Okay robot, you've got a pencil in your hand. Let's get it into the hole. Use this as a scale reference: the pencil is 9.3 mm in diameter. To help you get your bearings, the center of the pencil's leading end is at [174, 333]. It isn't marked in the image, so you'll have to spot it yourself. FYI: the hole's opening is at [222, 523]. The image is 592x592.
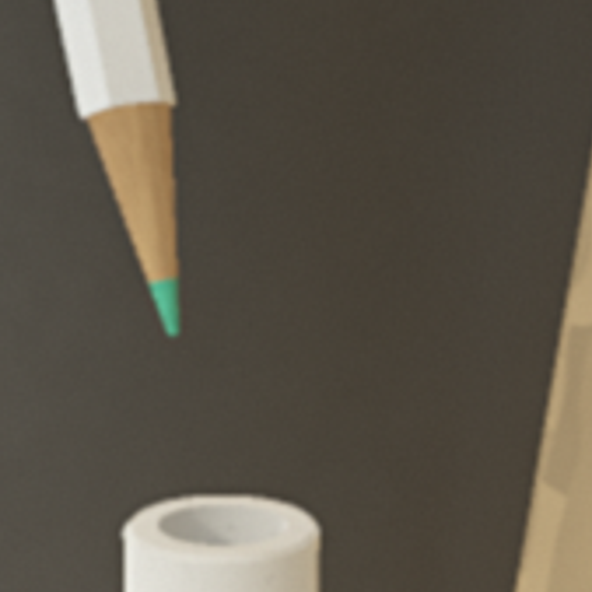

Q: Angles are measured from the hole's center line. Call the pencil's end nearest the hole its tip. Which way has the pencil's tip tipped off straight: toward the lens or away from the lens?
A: Toward the lens, by 6°.
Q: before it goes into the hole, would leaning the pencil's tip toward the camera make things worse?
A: yes
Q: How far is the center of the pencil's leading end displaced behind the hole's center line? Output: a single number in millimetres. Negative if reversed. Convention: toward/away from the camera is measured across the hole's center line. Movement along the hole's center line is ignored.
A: +29.6
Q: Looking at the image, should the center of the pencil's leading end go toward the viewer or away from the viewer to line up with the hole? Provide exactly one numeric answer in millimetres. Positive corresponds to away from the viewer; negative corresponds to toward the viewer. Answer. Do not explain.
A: -29.6
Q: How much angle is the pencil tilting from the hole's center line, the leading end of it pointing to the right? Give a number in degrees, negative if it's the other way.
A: +11
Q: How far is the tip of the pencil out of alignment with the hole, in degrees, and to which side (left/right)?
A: 11 degrees, right
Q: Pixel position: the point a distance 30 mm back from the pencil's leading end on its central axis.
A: [110, 23]
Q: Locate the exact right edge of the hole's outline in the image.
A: [287, 523]
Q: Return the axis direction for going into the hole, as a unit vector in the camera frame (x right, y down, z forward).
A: [-0.03, 0.95, 0.30]
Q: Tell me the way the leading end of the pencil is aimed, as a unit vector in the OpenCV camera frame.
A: [0.17, 0.96, 0.21]
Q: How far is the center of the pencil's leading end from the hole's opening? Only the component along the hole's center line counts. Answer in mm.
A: 10.4 mm
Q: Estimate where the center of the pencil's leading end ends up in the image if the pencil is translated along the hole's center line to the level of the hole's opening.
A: [175, 432]
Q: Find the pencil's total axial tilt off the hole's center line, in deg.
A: 13°
